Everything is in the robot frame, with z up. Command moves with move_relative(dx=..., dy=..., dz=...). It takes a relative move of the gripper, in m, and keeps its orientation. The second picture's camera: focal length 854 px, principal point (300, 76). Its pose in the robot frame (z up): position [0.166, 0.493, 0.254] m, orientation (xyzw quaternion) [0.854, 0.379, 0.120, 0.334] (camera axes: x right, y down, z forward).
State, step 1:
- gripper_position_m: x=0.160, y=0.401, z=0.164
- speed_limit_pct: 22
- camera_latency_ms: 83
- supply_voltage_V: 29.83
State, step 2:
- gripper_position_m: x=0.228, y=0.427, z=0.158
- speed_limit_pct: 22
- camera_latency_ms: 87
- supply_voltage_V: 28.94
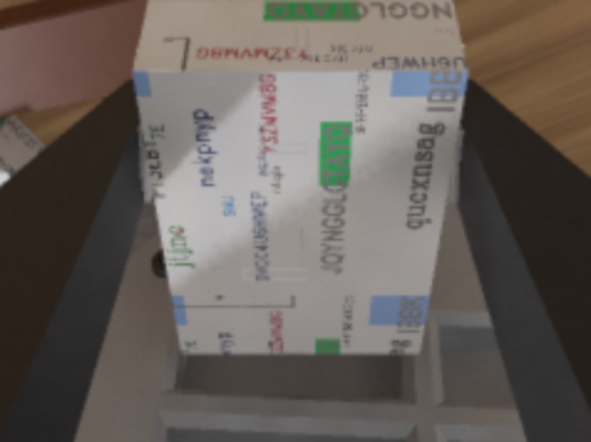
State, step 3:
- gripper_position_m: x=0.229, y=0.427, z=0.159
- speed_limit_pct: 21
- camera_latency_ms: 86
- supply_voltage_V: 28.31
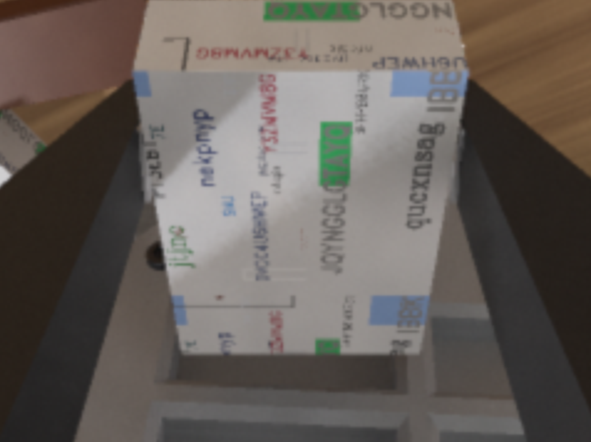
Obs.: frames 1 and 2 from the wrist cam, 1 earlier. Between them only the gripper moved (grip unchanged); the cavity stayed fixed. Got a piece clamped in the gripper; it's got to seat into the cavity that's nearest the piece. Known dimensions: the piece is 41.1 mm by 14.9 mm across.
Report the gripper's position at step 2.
x=0.228, y=0.427, z=0.158
